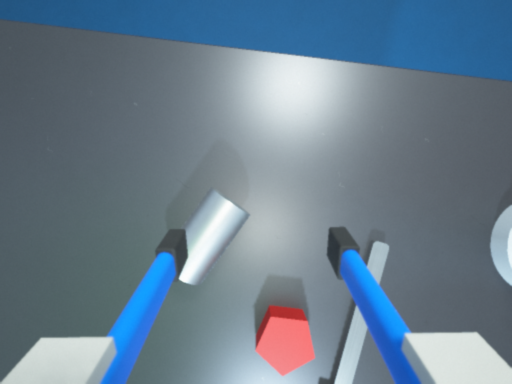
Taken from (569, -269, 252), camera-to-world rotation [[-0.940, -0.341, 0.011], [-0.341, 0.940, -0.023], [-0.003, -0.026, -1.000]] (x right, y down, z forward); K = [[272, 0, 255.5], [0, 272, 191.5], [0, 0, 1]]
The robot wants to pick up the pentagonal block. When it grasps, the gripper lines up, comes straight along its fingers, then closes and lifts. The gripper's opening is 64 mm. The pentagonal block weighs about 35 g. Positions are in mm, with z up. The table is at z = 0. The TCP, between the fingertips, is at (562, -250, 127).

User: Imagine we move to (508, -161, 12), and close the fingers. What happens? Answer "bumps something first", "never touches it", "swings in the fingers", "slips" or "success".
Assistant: success

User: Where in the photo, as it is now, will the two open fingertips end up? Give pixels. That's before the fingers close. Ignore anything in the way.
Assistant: (244, 340) and (318, 339)

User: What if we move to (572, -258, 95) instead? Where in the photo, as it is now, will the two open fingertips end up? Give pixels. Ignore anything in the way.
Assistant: (190, 216) and (301, 214)

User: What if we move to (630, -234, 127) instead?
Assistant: (36, 226) and (175, 225)
